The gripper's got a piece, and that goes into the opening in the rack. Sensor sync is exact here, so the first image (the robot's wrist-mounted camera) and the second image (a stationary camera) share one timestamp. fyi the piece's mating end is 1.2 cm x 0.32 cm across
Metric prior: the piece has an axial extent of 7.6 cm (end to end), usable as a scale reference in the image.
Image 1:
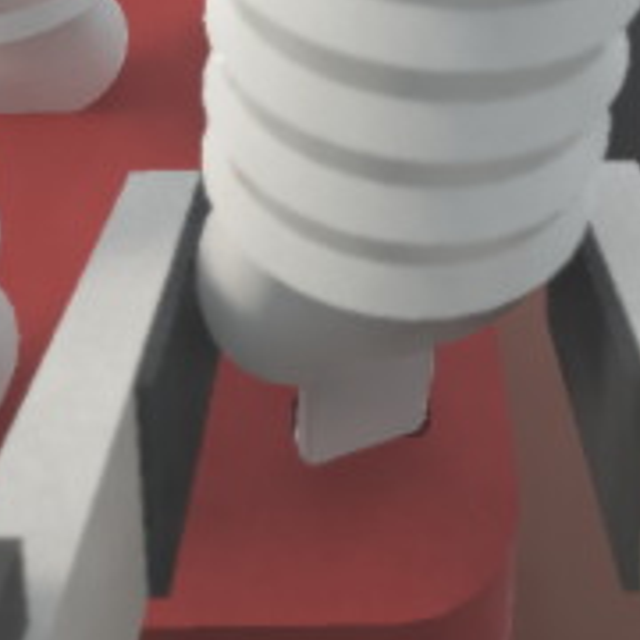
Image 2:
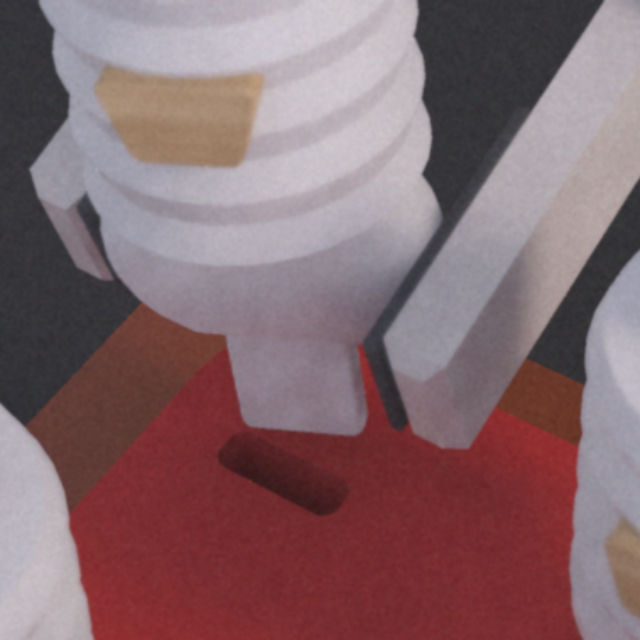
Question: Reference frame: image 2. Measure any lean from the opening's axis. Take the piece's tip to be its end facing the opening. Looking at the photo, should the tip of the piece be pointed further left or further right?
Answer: It should be pointed further left.

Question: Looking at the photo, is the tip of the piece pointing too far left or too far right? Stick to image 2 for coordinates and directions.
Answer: It's pointing too far right.

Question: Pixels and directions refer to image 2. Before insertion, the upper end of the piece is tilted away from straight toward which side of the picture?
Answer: Left

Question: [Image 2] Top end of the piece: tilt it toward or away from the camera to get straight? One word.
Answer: toward

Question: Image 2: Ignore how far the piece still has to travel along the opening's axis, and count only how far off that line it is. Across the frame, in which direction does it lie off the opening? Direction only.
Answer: right

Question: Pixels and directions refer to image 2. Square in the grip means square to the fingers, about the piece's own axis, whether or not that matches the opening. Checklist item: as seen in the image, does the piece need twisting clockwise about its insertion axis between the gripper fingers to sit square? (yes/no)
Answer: Yes

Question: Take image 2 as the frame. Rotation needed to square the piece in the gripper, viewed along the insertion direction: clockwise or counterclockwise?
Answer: Clockwise

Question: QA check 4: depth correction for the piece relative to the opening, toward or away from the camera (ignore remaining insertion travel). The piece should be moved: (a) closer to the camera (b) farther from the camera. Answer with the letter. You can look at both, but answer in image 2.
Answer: a

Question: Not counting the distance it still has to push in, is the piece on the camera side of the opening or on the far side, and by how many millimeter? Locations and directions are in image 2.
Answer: On the far side, 3 mm.

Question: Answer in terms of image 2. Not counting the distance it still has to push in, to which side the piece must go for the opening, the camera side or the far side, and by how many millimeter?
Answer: To the camera side, 3 mm.

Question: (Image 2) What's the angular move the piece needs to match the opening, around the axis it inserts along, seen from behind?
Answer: 21 degrees clockwise

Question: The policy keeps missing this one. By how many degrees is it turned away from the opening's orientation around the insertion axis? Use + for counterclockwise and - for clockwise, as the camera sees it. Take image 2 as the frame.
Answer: 21°
